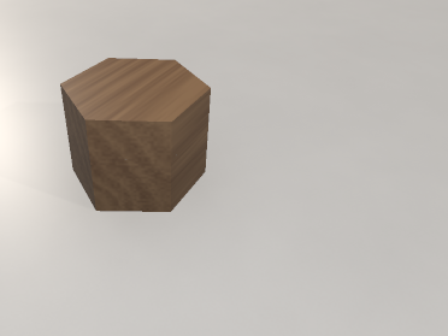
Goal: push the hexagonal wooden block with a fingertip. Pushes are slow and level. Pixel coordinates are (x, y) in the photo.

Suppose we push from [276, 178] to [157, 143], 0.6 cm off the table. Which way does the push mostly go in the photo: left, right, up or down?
left

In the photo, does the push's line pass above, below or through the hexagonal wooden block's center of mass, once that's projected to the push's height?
Above it

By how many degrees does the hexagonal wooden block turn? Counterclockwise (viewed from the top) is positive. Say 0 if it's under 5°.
19
